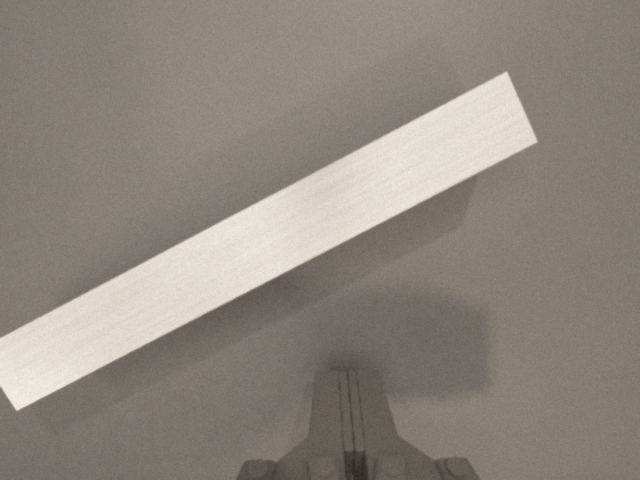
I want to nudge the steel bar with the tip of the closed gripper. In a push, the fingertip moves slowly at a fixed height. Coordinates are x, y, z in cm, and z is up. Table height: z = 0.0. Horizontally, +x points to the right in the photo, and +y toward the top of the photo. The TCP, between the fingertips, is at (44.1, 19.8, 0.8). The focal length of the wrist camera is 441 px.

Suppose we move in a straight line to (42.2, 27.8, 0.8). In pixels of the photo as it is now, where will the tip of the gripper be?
(282, 112)

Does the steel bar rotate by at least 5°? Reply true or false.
true
